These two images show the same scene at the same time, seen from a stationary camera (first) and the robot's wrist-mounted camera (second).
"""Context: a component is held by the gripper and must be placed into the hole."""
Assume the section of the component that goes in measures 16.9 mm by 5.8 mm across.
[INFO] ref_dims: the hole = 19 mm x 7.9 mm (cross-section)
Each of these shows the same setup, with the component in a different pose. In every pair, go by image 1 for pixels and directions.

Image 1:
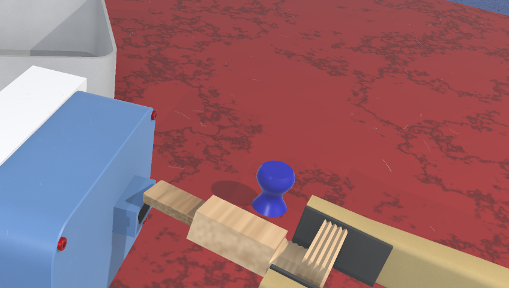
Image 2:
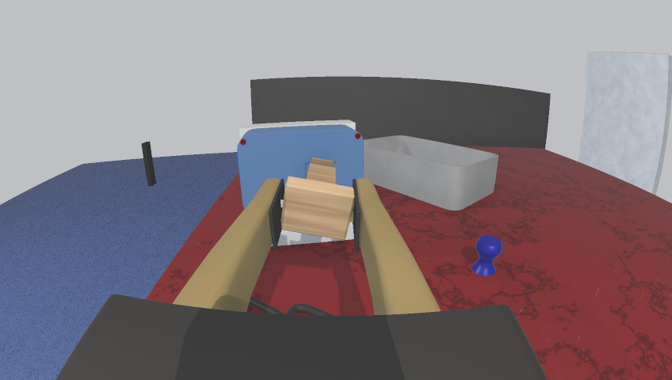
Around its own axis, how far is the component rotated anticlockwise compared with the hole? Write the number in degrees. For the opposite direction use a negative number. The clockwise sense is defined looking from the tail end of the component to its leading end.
-10.9

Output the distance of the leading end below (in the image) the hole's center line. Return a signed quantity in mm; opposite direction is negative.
-7.1

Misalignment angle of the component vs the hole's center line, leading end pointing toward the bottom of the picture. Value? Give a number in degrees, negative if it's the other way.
-11.7

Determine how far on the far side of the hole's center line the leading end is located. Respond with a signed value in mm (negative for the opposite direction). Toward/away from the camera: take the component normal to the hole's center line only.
-4.9

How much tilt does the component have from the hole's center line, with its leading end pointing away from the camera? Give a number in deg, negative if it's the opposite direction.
4.3

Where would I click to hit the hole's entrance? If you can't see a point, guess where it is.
(145, 208)

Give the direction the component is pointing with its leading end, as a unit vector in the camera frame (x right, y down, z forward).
[-0.89, -0.41, 0.18]

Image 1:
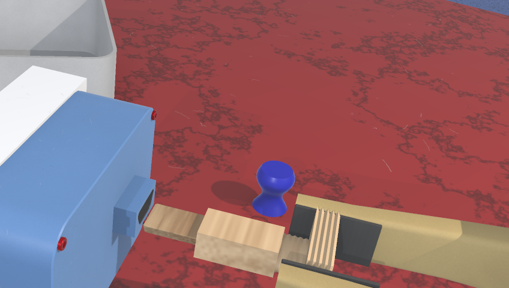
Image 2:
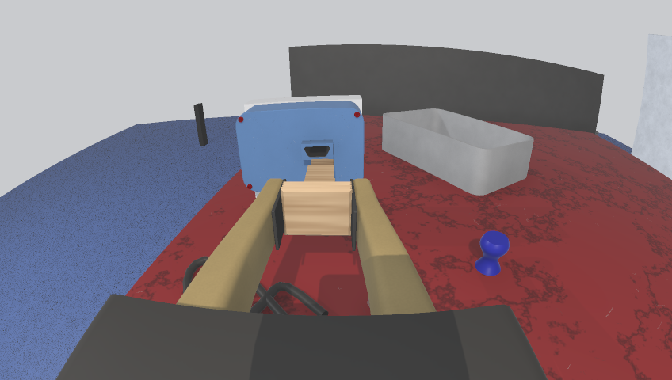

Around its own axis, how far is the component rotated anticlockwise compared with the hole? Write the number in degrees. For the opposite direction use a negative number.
-1.5

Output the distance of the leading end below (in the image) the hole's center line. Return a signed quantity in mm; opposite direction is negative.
4.0

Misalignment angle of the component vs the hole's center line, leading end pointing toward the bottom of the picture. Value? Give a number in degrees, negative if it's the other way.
0.0

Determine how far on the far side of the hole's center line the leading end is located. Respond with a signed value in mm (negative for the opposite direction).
8.3

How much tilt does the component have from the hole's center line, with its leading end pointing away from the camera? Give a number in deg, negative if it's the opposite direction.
0.0

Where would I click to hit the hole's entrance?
(145, 208)

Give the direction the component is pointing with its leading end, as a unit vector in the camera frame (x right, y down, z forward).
[-0.97, -0.23, 0.09]

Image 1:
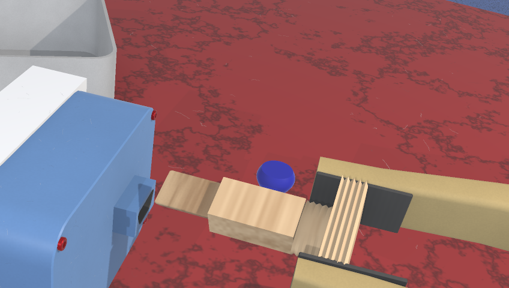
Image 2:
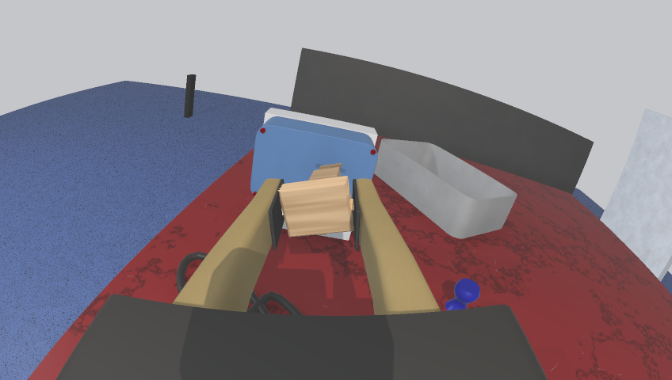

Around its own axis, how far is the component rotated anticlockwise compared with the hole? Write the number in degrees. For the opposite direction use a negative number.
21.5

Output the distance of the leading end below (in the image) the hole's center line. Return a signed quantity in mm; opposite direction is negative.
-9.2

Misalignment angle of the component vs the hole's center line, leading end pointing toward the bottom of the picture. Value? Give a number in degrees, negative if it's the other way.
-1.3

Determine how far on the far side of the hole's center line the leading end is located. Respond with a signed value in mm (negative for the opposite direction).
-7.6

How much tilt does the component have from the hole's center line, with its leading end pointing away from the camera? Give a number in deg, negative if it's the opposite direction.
6.5

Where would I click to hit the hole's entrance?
(145, 208)

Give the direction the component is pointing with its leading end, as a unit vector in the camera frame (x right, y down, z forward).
[-0.95, -0.24, 0.20]

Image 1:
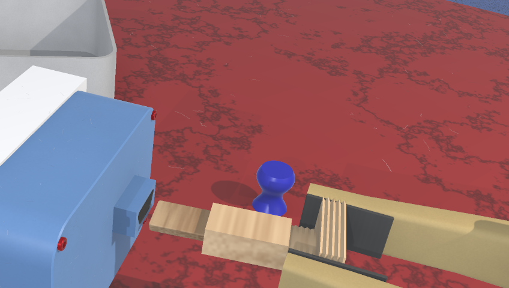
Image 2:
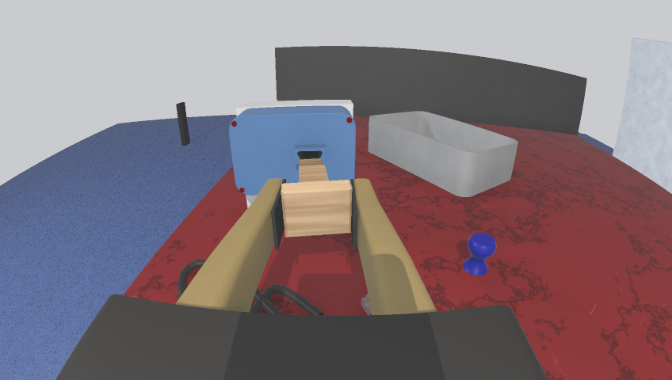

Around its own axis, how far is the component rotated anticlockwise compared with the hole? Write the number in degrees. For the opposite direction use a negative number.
0.4

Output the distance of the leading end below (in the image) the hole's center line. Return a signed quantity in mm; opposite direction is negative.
2.6

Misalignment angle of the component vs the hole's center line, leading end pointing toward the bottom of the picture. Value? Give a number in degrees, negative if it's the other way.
2.6

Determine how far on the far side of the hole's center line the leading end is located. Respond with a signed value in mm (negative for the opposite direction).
2.6

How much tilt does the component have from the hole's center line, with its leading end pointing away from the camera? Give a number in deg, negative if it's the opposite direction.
-3.2

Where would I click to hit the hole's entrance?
(145, 208)

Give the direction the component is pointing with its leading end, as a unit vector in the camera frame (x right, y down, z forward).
[-0.98, -0.20, 0.02]

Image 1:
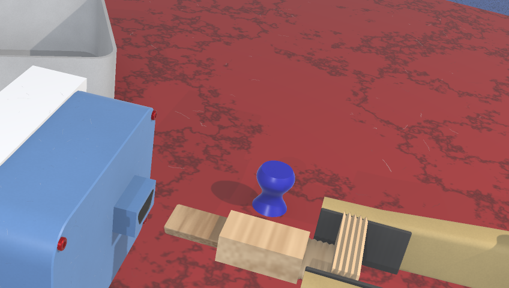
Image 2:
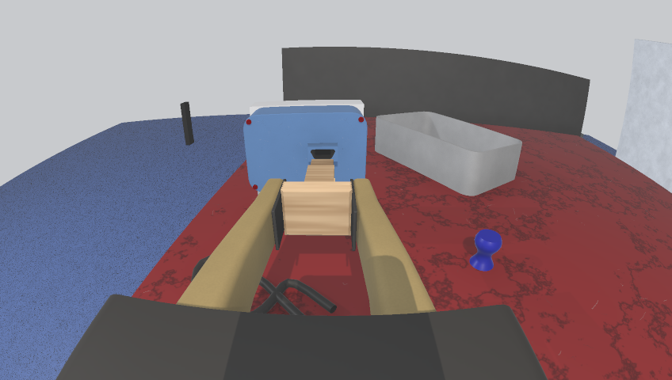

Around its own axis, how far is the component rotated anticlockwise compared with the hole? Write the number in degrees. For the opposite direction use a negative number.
0.0

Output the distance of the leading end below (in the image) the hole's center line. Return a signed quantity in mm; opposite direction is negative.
2.2

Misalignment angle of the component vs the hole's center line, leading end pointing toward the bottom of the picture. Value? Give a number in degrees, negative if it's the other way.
-1.5

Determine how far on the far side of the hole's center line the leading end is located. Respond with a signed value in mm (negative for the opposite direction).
1.5

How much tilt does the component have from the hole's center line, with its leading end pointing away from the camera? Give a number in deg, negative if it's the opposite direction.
2.1

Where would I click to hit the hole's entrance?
(145, 208)

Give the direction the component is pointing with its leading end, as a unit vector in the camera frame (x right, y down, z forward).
[-0.96, -0.25, 0.13]

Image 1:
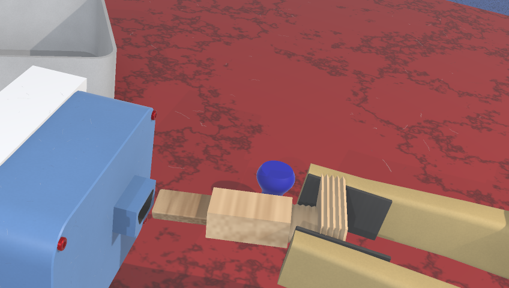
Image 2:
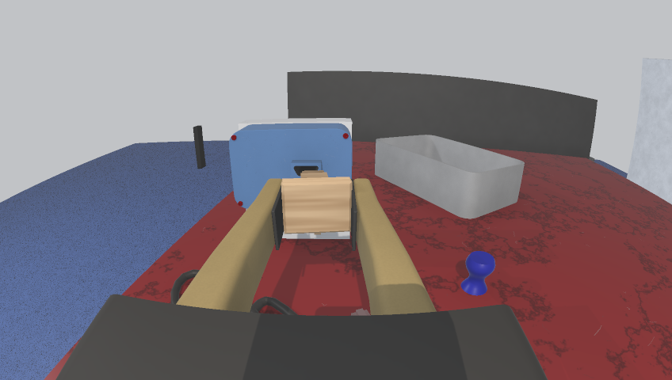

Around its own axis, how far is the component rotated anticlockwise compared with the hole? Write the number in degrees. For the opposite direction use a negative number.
0.0

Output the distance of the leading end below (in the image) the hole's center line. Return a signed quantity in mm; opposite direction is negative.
-2.3

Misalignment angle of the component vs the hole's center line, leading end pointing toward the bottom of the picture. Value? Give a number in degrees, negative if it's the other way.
6.7

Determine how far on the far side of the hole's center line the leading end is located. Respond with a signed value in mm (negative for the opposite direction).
5.4

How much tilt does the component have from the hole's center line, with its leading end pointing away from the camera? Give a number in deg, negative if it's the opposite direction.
-2.1

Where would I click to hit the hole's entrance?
(145, 208)

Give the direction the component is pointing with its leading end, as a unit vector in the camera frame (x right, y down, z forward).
[-0.99, -0.12, 0.03]
